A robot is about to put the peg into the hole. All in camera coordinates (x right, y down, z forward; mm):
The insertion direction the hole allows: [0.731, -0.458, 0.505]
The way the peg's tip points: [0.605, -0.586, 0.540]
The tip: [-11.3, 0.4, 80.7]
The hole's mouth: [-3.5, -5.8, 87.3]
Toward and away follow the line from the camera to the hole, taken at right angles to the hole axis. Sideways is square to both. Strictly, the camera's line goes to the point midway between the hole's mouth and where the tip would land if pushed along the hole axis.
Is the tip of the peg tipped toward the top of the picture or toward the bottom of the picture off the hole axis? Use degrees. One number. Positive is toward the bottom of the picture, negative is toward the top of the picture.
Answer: -10
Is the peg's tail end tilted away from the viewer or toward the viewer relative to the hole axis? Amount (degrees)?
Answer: 4 deg toward
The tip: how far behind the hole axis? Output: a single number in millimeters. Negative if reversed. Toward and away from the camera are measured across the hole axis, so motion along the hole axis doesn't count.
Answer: -0.8
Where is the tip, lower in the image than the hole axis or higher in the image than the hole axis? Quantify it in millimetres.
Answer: 1.1 mm lower
